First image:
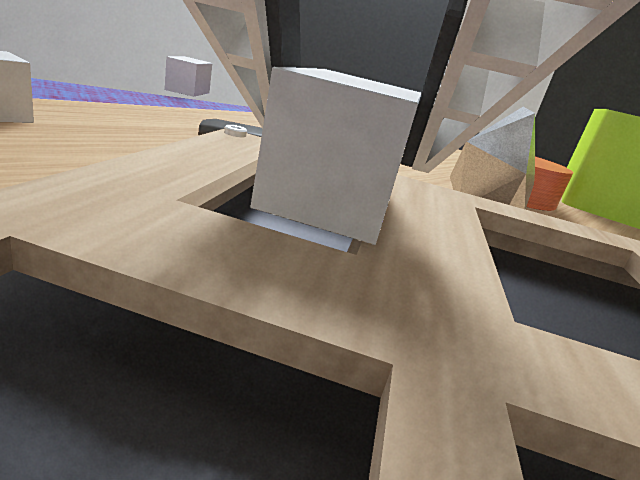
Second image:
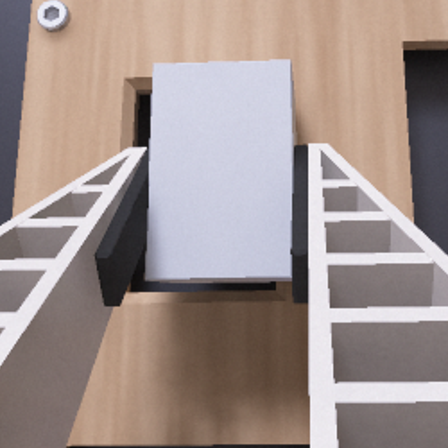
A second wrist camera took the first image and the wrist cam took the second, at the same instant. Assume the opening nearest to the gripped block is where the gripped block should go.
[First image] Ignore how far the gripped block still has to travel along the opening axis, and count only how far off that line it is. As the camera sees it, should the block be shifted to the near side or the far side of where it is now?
the far side

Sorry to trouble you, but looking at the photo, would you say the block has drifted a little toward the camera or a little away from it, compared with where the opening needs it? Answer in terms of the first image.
toward

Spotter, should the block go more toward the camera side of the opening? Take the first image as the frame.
No

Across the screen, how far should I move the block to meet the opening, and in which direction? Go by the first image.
7 mm to the left
